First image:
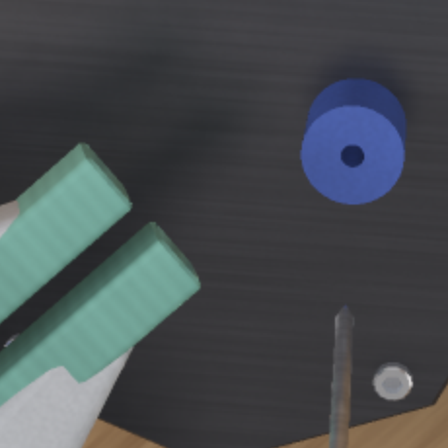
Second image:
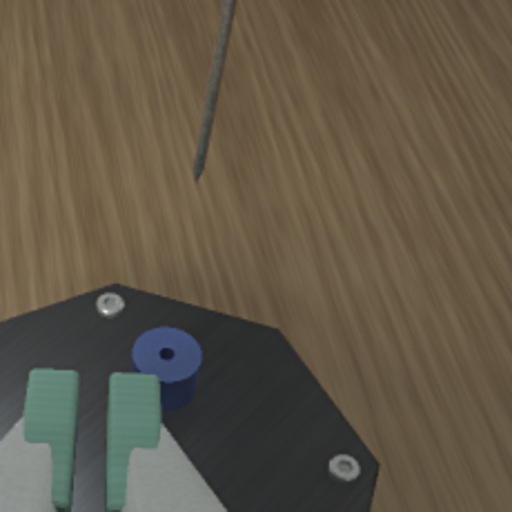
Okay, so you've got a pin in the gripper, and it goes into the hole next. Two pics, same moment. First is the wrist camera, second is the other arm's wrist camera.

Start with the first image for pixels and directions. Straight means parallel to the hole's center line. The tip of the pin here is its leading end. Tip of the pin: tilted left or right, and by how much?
Left by 2°
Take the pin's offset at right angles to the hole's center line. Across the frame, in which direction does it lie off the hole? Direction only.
right
